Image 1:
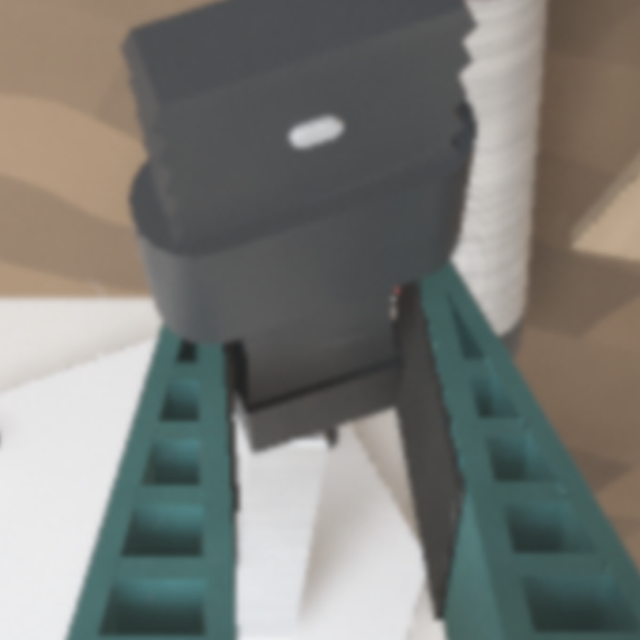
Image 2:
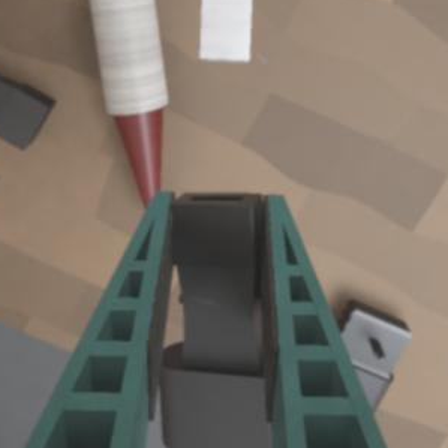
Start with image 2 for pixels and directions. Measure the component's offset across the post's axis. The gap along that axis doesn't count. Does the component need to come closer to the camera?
No.
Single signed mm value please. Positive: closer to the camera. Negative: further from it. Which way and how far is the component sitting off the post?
9
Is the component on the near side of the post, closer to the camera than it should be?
Yes
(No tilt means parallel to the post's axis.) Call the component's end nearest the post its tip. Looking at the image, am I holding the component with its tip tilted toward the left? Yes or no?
Yes
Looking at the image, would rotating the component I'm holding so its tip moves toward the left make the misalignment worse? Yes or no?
Yes
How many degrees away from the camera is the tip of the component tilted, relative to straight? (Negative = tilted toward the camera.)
8°
